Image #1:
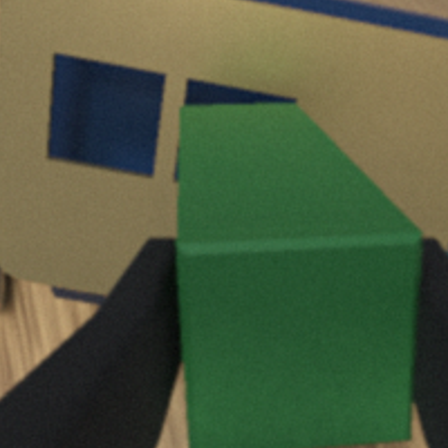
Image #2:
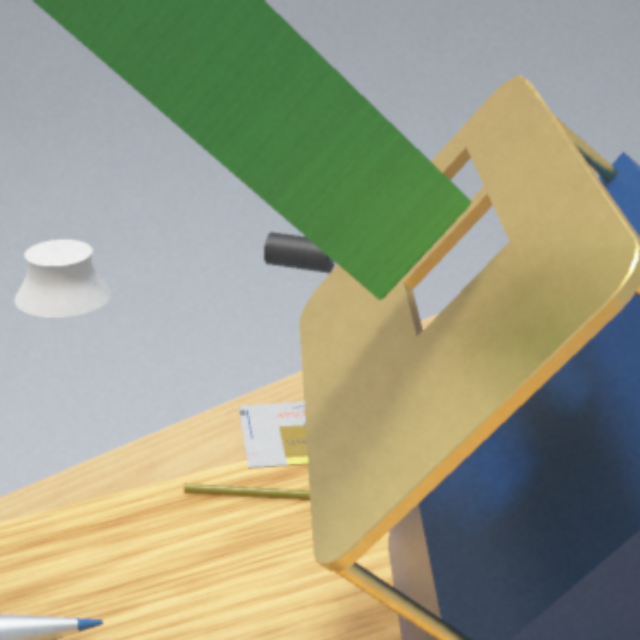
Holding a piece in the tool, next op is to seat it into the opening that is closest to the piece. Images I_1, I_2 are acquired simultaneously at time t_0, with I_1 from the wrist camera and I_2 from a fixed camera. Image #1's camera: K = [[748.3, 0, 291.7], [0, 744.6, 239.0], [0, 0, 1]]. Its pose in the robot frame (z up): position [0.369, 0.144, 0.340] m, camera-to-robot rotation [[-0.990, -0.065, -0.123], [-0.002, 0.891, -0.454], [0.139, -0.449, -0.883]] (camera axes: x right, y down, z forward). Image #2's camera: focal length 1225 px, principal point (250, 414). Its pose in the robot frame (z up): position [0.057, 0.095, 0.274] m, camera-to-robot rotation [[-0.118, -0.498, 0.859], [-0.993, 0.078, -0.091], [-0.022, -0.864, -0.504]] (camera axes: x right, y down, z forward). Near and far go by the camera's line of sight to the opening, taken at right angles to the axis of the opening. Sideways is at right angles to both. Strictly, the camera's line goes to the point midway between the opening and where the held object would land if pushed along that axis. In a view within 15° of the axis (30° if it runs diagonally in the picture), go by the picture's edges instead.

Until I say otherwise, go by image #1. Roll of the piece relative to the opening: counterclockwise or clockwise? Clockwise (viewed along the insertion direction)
Counterclockwise
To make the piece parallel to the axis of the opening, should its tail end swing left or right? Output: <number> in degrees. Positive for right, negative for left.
-6.9
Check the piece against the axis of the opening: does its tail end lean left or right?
Right
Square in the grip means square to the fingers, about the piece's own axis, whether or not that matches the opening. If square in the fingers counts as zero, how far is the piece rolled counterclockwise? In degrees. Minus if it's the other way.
+0.3
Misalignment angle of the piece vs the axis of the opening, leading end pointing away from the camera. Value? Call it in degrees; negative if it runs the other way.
+6.3
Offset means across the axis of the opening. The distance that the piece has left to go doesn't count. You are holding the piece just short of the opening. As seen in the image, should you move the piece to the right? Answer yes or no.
No
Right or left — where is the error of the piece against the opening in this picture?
Right
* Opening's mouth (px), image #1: (233, 141)
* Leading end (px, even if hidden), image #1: (239, 160)
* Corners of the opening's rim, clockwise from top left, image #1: (187, 77), (297, 98), (277, 201), (172, 182)
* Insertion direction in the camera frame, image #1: [0.01, -0.39, 0.92]
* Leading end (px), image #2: (406, 232)
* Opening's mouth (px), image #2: (453, 263)
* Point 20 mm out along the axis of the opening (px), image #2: (398, 220)
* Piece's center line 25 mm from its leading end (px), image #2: (343, 175)
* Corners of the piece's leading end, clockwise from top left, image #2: (427, 171), (469, 206), (384, 298), (349, 257)
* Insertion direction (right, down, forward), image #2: [0.78, 0.54, 0.31]
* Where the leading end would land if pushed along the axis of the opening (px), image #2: (453, 269)
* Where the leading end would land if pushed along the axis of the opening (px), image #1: (243, 145)
